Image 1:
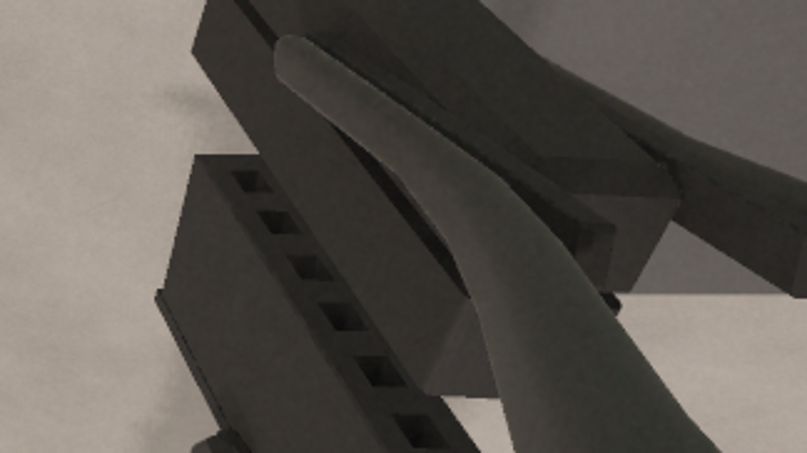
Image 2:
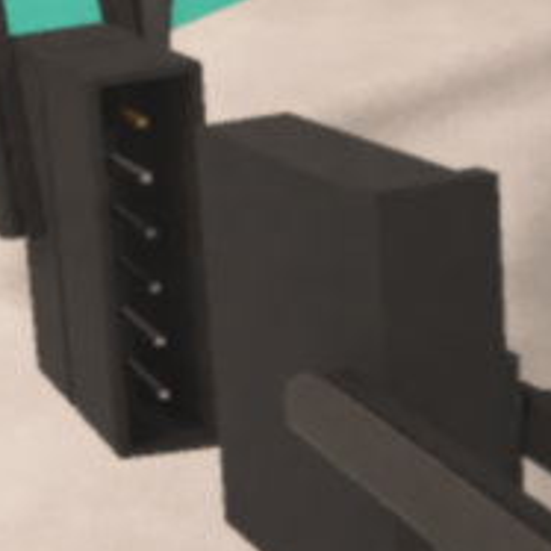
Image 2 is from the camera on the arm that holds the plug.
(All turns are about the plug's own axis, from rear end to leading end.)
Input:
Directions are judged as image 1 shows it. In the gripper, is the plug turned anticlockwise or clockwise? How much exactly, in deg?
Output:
clockwise, 11°
